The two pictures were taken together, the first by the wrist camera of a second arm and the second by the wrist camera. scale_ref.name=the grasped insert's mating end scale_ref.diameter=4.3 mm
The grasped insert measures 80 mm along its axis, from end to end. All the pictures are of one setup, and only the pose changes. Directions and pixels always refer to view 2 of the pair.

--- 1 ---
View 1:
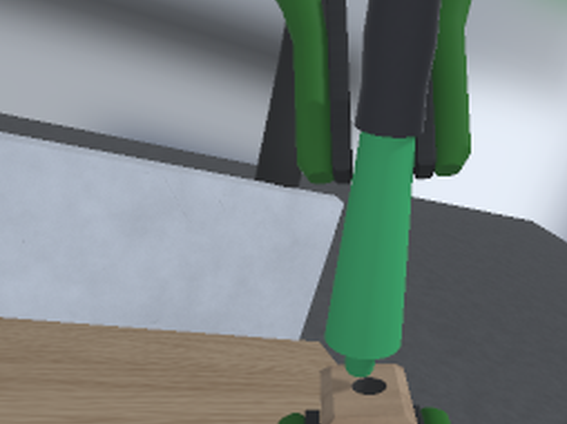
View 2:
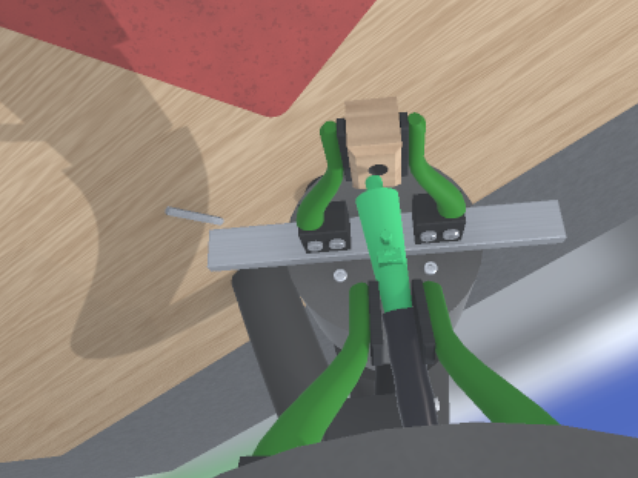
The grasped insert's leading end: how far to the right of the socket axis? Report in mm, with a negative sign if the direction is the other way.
-1.5
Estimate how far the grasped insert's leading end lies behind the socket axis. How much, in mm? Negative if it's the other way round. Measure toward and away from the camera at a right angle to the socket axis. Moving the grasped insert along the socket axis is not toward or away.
-0.3
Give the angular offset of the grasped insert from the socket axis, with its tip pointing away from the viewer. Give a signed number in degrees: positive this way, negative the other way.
-6
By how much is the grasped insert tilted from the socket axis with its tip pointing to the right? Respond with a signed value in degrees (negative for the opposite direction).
-6
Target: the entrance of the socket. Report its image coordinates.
(378, 170)
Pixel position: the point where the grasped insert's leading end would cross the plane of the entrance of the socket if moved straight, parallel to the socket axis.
(372, 170)
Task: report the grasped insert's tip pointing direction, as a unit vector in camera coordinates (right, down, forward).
[-0.16, -0.93, 0.32]

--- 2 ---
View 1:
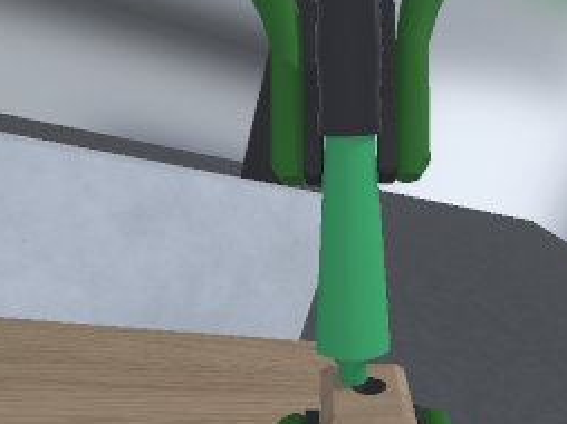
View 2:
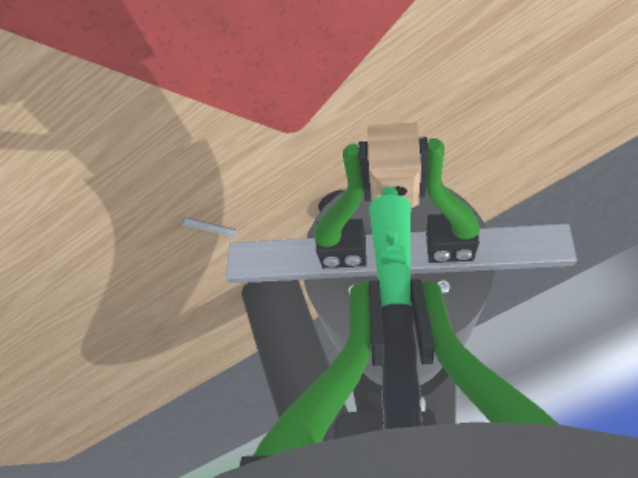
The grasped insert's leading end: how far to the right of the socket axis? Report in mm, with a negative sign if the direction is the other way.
-2.3
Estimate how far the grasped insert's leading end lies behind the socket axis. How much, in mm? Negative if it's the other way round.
-1.1
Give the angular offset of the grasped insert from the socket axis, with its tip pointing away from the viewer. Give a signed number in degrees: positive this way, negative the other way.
6
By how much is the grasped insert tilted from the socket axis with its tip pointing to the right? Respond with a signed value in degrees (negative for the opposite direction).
0
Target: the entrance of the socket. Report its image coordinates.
(397, 191)
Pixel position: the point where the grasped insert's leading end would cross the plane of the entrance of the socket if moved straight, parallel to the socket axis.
(388, 190)
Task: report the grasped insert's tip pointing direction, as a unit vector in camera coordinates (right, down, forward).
[-0.02, -0.85, 0.53]
